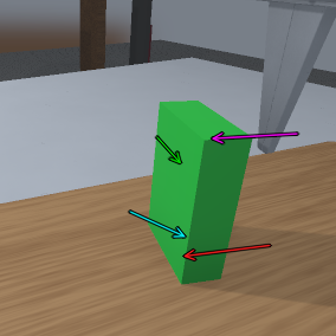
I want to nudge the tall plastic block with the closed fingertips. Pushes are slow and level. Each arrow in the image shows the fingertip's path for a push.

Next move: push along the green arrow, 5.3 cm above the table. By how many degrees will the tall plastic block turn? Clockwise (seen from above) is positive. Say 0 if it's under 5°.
0
